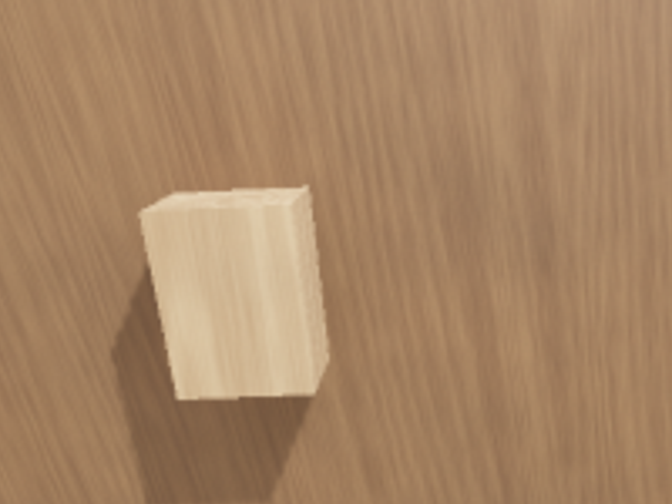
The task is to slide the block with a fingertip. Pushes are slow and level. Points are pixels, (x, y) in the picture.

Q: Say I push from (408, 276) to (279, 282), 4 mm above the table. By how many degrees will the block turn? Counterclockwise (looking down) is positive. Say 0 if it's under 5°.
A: 0
